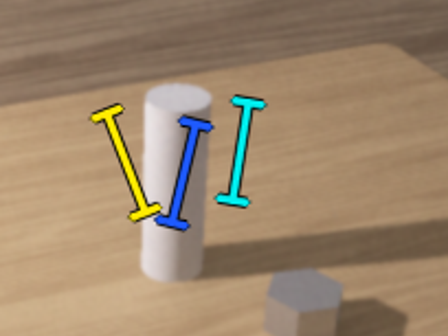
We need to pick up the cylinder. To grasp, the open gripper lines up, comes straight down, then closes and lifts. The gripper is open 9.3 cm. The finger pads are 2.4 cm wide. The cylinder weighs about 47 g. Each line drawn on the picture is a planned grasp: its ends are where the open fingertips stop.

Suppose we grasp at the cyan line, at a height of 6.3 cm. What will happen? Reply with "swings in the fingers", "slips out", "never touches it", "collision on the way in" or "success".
never touches it
